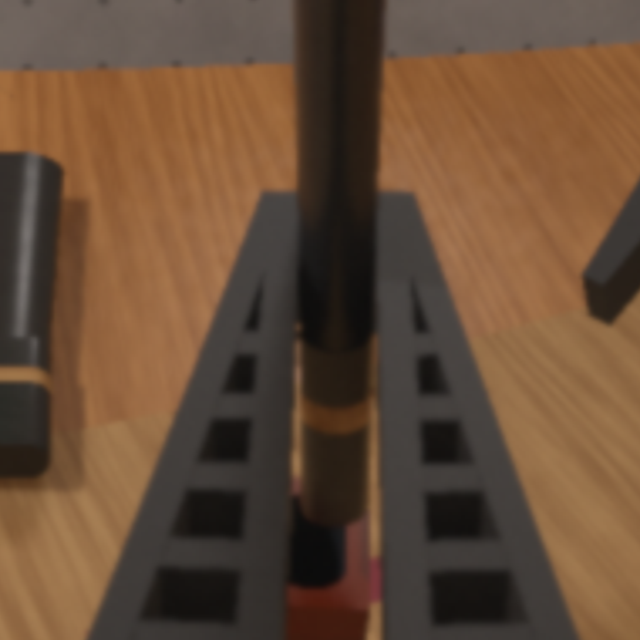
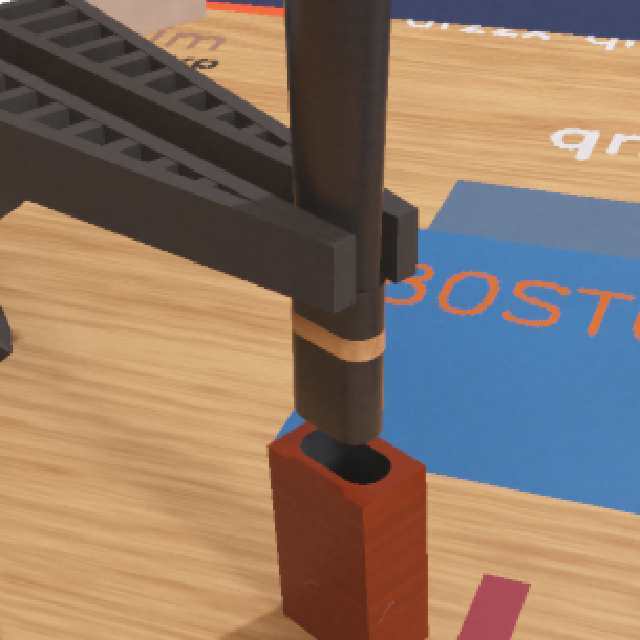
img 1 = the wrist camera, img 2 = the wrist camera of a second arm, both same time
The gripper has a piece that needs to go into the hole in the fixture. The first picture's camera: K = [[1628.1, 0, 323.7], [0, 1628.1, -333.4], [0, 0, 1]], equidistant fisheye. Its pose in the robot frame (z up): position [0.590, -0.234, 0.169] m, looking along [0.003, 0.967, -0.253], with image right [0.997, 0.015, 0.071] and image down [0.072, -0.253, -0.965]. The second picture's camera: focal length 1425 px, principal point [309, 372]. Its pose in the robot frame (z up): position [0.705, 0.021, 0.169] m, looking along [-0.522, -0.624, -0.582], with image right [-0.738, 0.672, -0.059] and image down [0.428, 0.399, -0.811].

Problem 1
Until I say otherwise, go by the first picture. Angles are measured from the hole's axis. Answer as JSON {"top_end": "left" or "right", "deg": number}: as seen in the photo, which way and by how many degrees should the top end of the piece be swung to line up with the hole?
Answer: {"top_end": "right", "deg": 4}
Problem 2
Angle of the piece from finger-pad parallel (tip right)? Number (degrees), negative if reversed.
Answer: 0
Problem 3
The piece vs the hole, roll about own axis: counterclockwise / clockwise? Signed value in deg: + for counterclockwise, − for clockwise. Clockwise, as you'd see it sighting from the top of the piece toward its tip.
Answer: 0
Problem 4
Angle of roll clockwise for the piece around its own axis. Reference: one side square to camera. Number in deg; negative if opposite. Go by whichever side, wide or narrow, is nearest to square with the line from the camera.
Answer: 0
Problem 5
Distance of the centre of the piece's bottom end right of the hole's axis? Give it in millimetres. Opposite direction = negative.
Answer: 2.0
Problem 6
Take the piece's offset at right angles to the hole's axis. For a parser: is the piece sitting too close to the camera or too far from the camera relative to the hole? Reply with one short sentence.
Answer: It is too far from the camera.
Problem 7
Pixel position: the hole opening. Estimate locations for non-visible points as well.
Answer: [311, 539]
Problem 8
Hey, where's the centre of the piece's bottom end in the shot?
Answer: [335, 481]
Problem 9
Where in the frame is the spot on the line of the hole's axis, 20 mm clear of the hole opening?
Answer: [324, 408]
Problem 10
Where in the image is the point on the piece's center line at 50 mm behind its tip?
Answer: [338, 89]
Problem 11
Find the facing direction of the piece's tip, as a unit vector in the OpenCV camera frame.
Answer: [0.00, 0.97, 0.26]
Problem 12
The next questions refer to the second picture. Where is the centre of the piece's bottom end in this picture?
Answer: [337, 419]
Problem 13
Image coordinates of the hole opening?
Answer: [345, 455]
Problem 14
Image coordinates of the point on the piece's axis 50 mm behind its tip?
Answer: [336, 91]
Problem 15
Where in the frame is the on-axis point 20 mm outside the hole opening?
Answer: [339, 345]
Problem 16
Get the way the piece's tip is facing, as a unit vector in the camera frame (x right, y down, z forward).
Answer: [0.01, 0.84, 0.54]
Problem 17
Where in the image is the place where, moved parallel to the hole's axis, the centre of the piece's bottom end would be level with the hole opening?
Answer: [340, 464]
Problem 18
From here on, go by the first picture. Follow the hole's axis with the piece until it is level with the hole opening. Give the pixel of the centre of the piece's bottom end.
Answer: [329, 534]
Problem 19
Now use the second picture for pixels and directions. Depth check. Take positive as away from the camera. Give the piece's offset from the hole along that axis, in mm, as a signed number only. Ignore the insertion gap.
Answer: -2.1
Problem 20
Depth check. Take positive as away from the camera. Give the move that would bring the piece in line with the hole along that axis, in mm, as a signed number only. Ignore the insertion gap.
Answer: +2.1
